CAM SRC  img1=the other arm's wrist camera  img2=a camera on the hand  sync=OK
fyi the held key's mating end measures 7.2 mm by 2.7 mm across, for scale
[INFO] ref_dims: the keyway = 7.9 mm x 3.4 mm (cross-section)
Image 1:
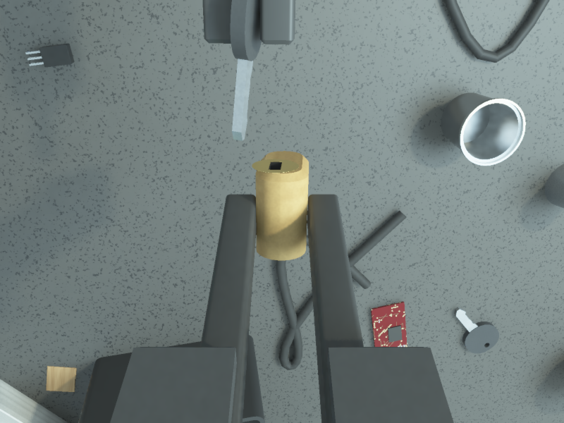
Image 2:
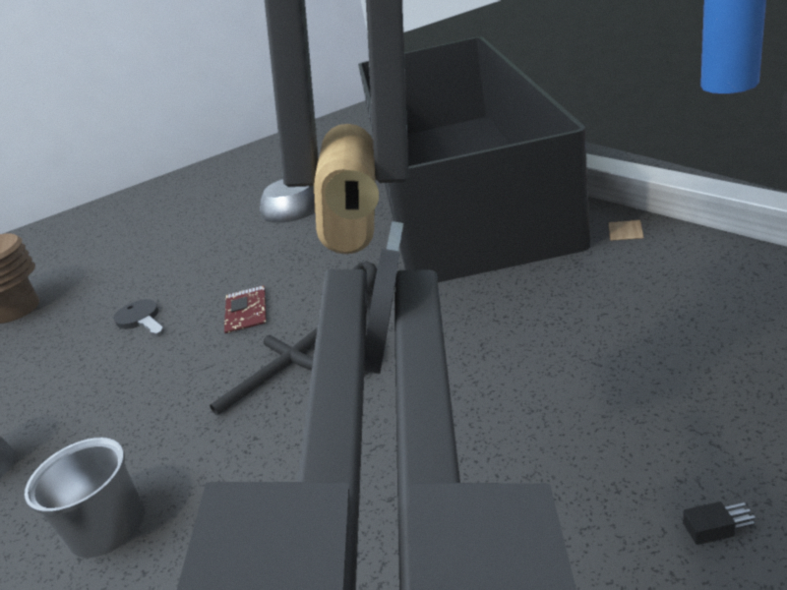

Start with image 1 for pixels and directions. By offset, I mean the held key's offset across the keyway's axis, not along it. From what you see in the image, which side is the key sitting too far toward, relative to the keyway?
The left
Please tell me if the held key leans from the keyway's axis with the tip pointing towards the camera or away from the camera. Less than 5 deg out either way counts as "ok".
ok
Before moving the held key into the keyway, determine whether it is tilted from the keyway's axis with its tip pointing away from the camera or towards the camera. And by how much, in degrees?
1 deg away
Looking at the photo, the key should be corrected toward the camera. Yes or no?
Yes
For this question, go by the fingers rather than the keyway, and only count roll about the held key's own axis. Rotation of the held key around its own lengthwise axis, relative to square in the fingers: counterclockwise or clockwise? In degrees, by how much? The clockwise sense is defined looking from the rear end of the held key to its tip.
6 deg clockwise
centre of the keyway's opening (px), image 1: (275, 165)
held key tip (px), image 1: (238, 139)
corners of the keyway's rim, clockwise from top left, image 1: (270, 161), (282, 162), (280, 170), (268, 169)
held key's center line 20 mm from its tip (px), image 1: (245, 67)
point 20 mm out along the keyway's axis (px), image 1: (276, 93)
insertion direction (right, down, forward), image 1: [-0.01, 0.93, 0.38]
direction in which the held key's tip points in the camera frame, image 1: [-0.12, 0.92, 0.38]
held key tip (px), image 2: (396, 229)
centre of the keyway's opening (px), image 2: (352, 195)
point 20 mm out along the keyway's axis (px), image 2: (348, 235)
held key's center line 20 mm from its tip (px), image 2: (388, 273)
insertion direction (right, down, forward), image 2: [-0.01, -0.57, 0.82]
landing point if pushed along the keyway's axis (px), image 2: (396, 218)
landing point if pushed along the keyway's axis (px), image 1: (239, 158)
